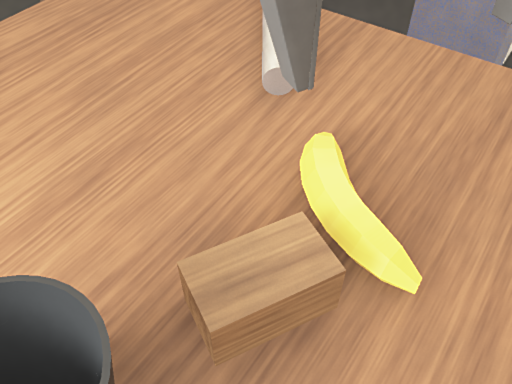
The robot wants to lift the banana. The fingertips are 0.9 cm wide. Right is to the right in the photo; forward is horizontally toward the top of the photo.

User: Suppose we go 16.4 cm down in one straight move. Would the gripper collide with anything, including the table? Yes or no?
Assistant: Yes
